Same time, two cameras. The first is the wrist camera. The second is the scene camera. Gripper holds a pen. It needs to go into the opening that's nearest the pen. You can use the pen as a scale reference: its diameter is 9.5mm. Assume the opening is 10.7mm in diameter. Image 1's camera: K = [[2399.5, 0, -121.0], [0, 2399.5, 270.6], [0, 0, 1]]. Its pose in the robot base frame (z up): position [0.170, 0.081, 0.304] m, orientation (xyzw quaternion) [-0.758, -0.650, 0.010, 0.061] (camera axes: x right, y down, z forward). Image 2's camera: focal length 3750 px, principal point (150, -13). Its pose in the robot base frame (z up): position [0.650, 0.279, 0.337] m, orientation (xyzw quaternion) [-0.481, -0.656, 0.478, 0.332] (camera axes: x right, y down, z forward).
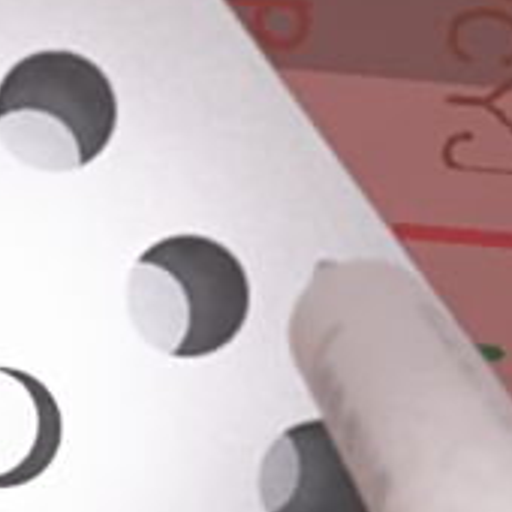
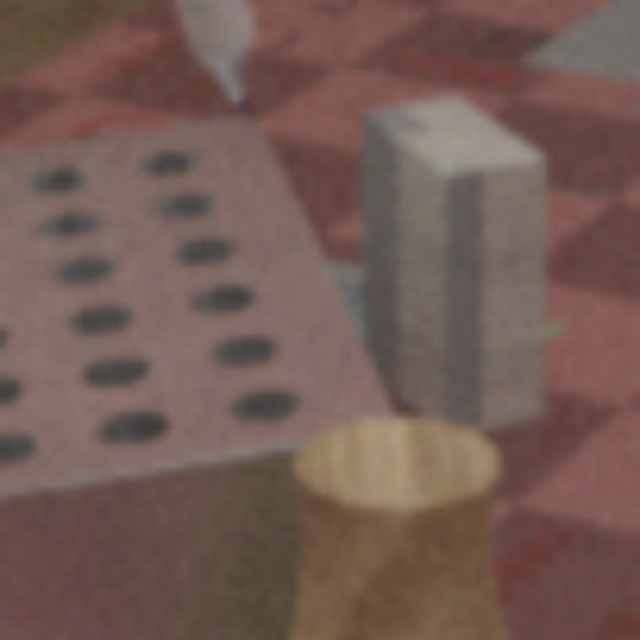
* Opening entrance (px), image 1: (187, 295)
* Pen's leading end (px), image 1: (322, 266)
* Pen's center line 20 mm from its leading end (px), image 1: (380, 359)
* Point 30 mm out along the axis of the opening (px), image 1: (237, 278)
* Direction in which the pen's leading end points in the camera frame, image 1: [0.00, -0.29, 0.96]
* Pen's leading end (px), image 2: (246, 113)
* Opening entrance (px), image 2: (243, 351)
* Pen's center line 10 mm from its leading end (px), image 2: (229, 61)
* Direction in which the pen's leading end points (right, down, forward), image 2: [0.25, 0.76, 0.59]
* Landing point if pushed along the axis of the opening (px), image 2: (273, 353)
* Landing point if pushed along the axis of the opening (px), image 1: (243, 291)
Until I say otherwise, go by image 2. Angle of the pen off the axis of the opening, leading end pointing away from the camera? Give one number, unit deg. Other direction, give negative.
18
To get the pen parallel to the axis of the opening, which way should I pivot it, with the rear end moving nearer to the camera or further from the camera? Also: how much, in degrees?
18° further
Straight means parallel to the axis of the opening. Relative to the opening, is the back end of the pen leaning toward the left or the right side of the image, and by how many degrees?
Toward the left side, 9 degrees
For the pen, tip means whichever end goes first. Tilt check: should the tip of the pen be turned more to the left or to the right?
left
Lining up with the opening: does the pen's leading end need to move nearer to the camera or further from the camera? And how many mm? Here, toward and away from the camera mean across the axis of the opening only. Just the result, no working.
1.9 mm further
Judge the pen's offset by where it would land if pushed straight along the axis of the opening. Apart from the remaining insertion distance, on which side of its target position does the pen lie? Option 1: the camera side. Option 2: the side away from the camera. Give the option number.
1
